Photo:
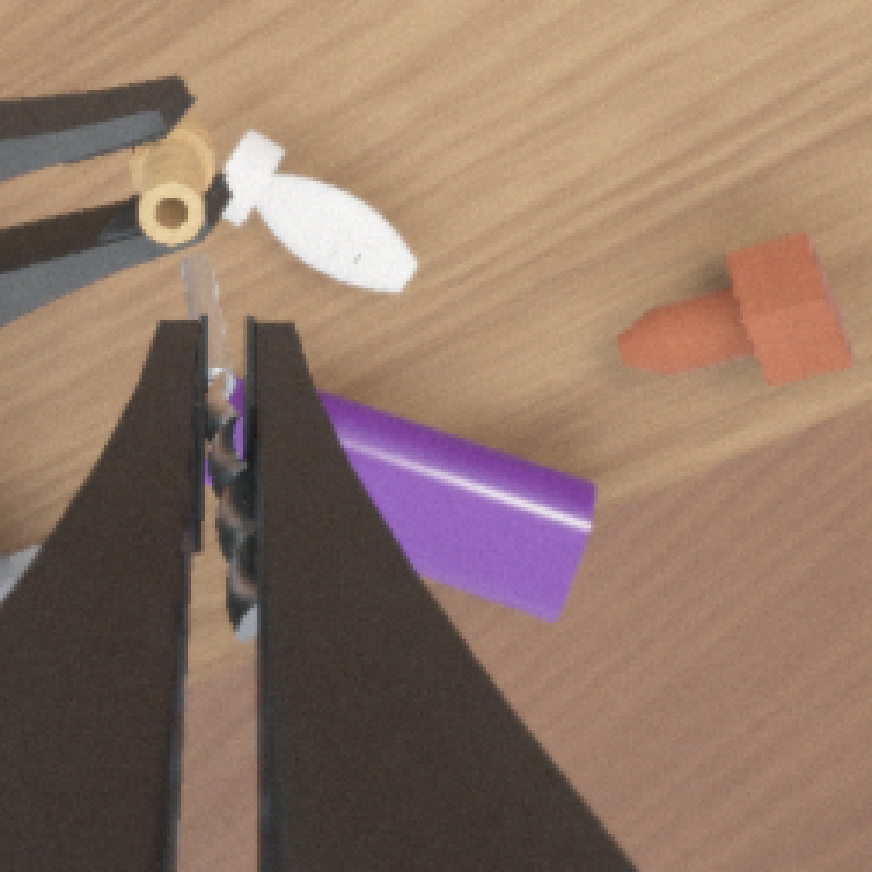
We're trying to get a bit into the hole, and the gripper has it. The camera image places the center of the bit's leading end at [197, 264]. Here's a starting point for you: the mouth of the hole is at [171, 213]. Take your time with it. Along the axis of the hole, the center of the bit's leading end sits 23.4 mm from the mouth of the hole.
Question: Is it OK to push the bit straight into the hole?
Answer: Not yet. Swing the bit's back end 3° left, pivoting on its leading end. Move the bit 2.8 mm left and 3.5 mm to the far side. Then slide it straight in.
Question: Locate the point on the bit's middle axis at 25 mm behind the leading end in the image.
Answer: [215, 383]
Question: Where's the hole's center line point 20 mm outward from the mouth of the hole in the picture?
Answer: [170, 283]
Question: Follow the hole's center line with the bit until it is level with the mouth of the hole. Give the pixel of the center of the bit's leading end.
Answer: [195, 184]
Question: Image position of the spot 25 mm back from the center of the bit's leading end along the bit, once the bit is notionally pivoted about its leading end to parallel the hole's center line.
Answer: [200, 382]
